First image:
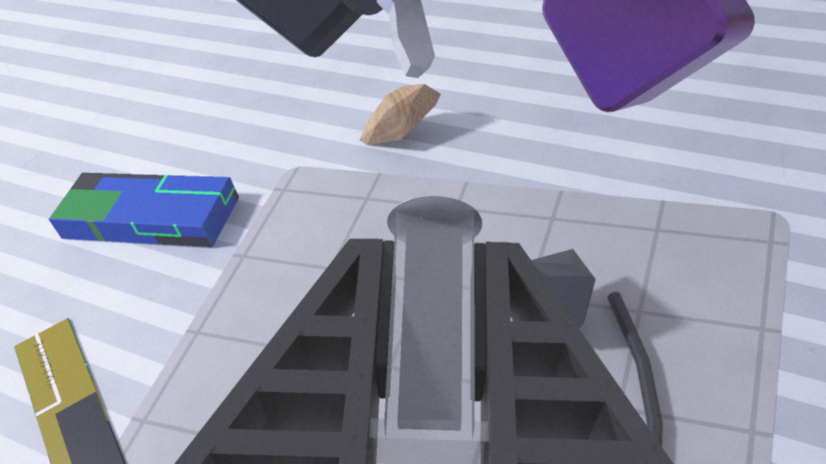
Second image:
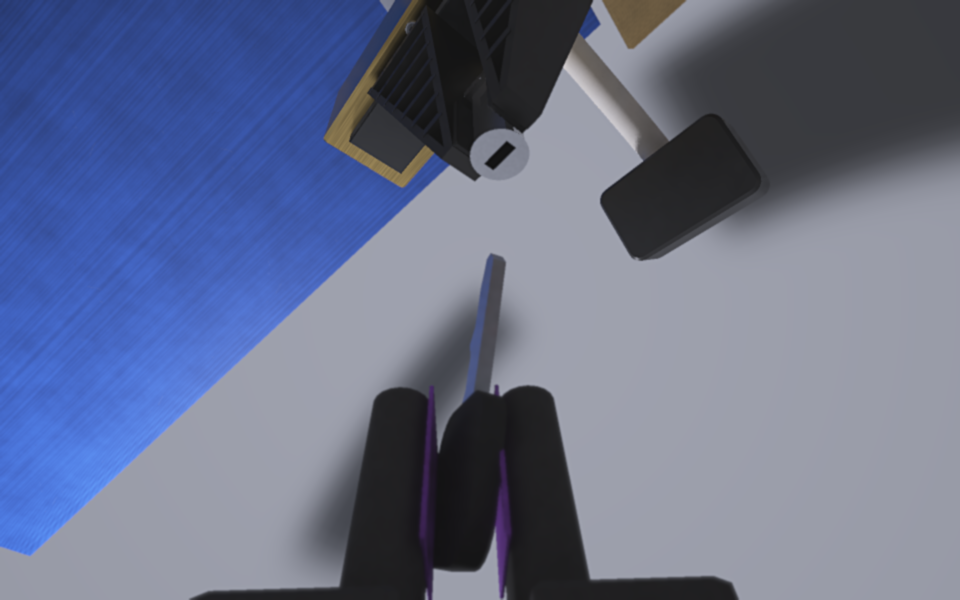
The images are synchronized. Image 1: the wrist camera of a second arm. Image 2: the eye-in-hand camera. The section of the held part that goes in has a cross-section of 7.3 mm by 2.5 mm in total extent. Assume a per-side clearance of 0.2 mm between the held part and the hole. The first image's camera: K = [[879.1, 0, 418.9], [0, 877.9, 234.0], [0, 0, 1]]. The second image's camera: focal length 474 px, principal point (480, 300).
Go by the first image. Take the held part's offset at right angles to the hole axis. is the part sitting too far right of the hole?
no

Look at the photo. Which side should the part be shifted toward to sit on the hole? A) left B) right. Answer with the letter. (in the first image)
B

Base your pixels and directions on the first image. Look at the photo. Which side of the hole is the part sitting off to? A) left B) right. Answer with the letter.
A

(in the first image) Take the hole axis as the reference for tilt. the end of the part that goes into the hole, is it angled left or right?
right

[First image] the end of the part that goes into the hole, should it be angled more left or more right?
left

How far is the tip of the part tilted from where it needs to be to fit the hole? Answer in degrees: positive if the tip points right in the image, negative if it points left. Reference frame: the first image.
+10.8°

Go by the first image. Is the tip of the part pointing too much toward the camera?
Yes

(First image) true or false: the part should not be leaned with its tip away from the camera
false
